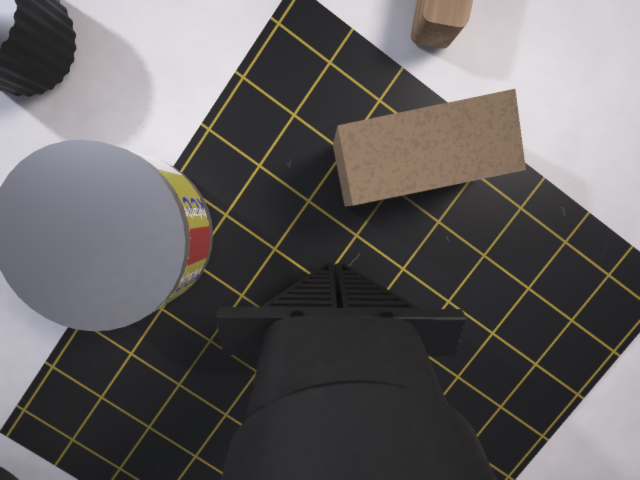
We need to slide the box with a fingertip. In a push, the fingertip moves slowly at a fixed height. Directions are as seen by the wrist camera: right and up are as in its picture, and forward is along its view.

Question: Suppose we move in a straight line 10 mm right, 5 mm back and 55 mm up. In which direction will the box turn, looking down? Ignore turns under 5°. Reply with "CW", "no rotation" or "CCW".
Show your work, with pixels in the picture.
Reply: The push goes from [334, 270] to [354, 167].
In the picture, it goes mostly up.
The center of mass is at [417, 155]. Projected to the push's height, it's at [410, 159].
The push's line passes left of the center of mass.
Pushing up, left of the center of mass, turns it clockwise.
Answer: CW

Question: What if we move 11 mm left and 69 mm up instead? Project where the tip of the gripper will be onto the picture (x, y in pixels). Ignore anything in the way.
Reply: [314, 144]

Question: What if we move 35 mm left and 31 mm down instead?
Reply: [269, 326]

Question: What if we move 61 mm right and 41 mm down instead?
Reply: [445, 345]

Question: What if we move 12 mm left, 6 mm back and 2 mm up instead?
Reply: [312, 267]
